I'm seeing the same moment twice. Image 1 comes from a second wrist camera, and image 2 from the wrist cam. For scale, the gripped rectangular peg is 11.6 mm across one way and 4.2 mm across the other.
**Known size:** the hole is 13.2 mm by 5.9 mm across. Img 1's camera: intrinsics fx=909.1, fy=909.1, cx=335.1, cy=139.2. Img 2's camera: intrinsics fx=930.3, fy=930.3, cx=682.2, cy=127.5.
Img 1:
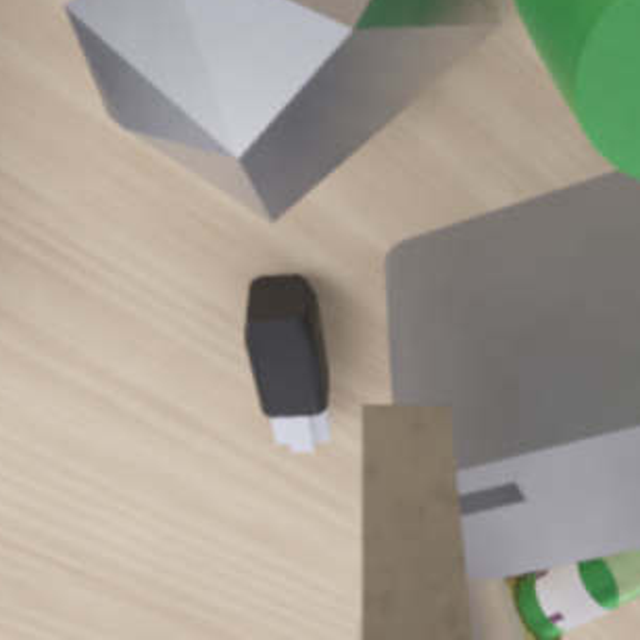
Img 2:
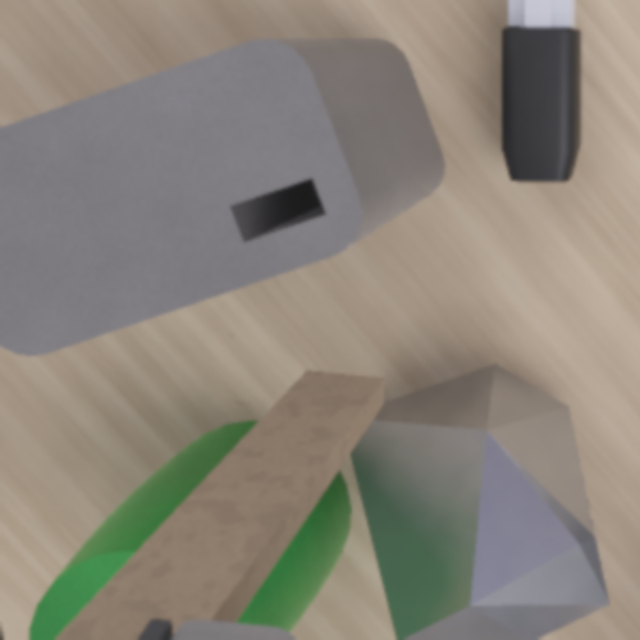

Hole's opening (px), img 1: [479, 501]
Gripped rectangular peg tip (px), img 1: [405, 413]
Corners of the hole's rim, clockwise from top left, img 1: [432, 501], [515, 481], [527, 500], [445, 519]
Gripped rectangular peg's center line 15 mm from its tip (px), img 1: [410, 517]
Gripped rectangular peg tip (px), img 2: [345, 386]
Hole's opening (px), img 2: [278, 210]
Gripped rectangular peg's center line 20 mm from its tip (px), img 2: [293, 452]
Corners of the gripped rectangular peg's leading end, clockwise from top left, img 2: [307, 369], [385, 376], [383, 403], [306, 396]
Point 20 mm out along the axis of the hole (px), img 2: [210, 239]
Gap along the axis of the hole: 2 mm
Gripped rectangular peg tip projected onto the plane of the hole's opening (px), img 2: [350, 382]
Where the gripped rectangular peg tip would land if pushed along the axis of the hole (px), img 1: [404, 402]
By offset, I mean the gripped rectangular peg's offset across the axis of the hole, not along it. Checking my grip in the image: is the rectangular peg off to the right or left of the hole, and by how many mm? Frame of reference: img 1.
Left, 9 mm
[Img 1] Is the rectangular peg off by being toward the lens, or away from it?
Toward the lens, 27 mm.
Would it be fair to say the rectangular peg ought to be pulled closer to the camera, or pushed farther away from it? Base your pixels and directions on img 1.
pushed
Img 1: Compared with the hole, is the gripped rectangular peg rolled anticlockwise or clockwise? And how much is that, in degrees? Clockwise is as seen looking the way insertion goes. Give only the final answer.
25° clockwise
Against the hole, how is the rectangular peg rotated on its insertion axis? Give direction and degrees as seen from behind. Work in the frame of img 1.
Clockwise 25°
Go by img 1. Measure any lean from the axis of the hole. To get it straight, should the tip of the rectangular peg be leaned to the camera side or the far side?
Lean it 3° to the camera side.
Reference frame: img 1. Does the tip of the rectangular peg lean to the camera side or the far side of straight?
It leans to the far side, by 3°.
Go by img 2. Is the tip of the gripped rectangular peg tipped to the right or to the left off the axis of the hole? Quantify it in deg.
1° left
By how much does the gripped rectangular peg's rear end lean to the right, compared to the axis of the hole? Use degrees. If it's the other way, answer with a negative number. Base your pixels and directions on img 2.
1
